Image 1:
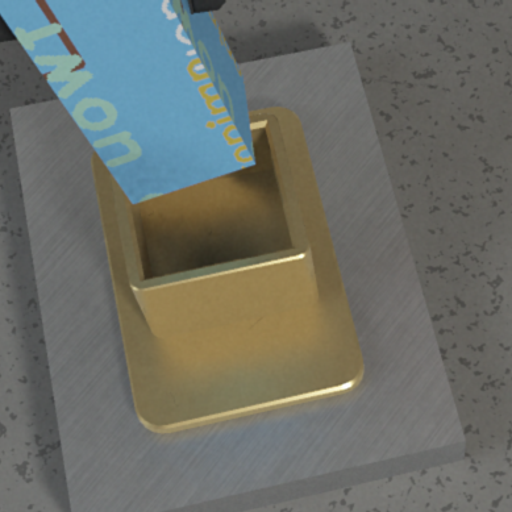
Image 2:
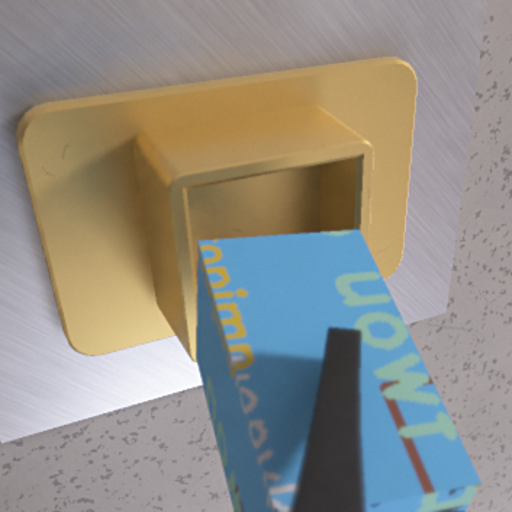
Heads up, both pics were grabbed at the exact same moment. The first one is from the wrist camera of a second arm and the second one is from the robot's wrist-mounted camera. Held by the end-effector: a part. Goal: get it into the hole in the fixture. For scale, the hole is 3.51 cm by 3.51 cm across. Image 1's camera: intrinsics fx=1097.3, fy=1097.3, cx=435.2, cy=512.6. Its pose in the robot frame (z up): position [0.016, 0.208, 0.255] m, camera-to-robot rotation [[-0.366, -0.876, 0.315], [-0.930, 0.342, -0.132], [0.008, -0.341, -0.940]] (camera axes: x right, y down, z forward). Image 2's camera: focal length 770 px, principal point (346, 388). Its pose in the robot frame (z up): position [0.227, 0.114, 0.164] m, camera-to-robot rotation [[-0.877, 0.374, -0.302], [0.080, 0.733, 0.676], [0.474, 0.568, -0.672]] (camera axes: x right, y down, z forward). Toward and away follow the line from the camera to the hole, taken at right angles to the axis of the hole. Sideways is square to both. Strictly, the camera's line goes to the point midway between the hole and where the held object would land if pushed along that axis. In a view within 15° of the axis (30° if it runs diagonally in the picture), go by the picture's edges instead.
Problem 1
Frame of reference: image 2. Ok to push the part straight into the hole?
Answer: No. Tilt the part's rear end 15° right and 5° closer to the camera, pivoting on its tip. Roll it 3° counterclockwise, as seen from its rear end. Shift the part 5.9 mm right and 3.8 mm farther from the camera. Then guide it straight in.
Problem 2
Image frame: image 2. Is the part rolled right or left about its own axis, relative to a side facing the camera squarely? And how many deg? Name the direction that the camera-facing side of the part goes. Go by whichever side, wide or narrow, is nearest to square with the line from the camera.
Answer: 19° right
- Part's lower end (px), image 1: (189, 139)
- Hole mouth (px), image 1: (205, 198)
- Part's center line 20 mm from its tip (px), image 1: (148, 69)
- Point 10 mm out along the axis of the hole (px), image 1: (197, 171)
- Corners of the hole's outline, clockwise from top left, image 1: (119, 153), (264, 124), (294, 244), (143, 276)
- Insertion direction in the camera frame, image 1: [-0.01, 0.34, 0.94]
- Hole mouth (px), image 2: (280, 257)
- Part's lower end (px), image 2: (273, 295)
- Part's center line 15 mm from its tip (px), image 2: (294, 353)
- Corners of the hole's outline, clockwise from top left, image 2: (188, 191), (359, 158), (353, 308), (205, 349)
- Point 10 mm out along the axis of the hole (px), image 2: (301, 280)
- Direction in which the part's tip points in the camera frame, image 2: [-0.30, -0.76, 0.58]
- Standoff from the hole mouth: 12.5 mm
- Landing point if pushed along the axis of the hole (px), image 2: (248, 264)
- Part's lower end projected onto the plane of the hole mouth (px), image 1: (200, 174)
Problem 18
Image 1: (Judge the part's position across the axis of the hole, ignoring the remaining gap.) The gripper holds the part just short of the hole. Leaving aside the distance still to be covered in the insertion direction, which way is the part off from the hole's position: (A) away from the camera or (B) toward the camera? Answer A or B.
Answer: A
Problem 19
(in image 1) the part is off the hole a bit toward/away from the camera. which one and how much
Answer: away, 7.0 mm
